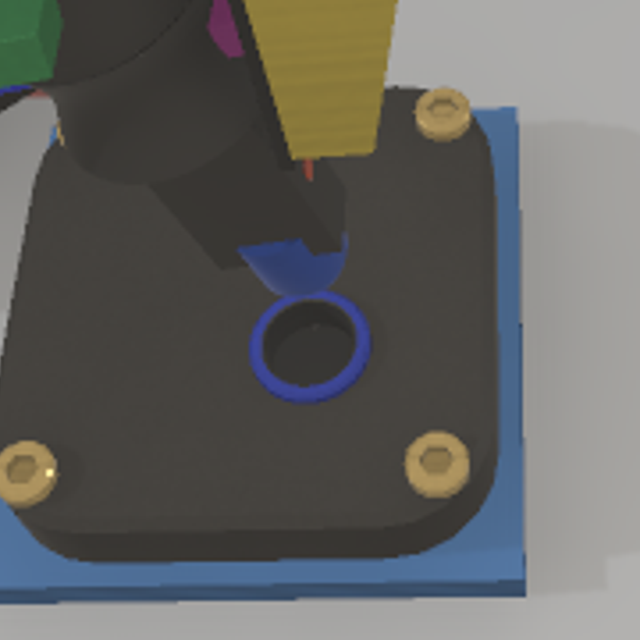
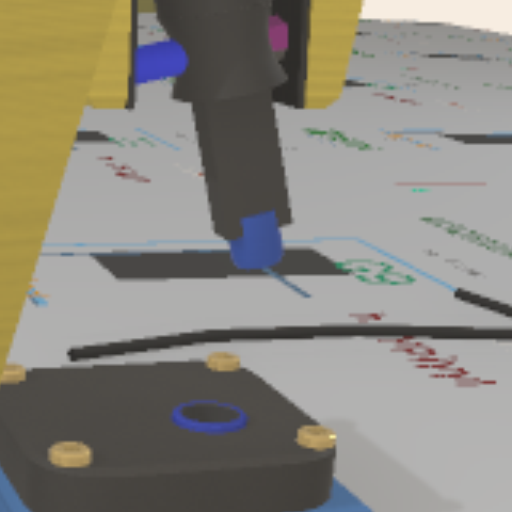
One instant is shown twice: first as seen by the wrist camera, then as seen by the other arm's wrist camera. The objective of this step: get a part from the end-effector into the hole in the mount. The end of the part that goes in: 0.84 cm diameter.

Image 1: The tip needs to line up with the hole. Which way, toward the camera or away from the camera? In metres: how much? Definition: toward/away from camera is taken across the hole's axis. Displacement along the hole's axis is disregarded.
0.007 m away

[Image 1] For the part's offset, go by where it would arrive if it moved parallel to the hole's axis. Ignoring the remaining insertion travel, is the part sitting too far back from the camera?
No.

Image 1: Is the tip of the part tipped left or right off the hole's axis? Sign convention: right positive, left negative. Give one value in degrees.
12

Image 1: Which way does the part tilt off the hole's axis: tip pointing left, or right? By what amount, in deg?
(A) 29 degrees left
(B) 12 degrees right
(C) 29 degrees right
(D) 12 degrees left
B

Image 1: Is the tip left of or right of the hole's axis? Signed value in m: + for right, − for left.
0.002

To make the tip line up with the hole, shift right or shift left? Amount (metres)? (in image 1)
0.002 m left

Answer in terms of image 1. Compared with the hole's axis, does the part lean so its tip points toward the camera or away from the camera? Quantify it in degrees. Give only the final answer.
5 degrees toward
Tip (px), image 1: [307, 260]
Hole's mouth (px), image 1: [308, 341]
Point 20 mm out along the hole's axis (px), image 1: [277, 243]
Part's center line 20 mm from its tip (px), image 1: [214, 139]
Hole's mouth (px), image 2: [210, 412]
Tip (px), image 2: [258, 261]
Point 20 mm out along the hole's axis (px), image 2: [217, 296]
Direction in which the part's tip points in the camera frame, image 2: [0.22, 0.93, 0.29]
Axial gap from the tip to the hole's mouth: 0.027 m
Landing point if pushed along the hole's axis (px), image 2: [247, 422]
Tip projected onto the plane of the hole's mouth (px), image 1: [347, 393]

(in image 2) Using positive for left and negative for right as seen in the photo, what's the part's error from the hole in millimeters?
-6 mm

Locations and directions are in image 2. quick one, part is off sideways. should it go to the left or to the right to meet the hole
to the left
